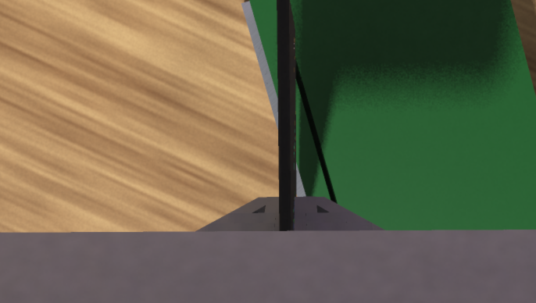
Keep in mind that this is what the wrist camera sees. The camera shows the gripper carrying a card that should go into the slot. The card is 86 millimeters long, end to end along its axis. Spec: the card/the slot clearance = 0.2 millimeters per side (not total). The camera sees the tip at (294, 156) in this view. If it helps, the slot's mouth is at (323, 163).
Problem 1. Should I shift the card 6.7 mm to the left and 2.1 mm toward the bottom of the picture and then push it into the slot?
Not yet. That move goes the wrong way. Tilt the card's rear end 5 deg toward the top of the picture, pivoting on its tip. Roll it 16 deg anticlockwise, as seen from its rear end. Shift the card 6.7 mm to the right and 2.1 mm toward the bottom of the picture. Then slide it straight in.
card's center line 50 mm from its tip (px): (291, 219)
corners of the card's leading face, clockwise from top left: (291, 36), (295, 36), (297, 270), (292, 270)
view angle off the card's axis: 10 deg
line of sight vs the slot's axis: 6 deg
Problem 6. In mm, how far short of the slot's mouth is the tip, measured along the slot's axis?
Can't tell exactly from nearly end-on: probably 3 to 18 mm. A side view would settle it.
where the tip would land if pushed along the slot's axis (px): (293, 154)
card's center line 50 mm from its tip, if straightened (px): (301, 185)
